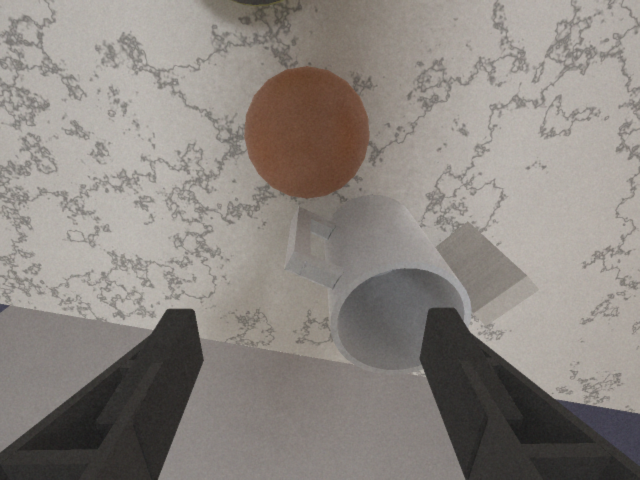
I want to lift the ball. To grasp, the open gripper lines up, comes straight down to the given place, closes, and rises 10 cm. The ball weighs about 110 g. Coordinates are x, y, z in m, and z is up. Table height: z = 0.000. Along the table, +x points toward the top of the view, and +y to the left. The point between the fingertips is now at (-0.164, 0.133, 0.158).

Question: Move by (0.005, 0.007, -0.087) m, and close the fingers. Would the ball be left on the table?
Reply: Yes.

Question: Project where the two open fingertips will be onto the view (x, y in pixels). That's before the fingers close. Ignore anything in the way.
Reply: (236, 212) and (362, 213)

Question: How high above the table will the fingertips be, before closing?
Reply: 0.071 m

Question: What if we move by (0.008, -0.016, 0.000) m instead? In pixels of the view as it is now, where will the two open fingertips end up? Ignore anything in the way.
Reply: (254, 311) and (483, 310)

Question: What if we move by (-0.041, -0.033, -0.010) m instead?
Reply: (313, 402) and (487, 400)
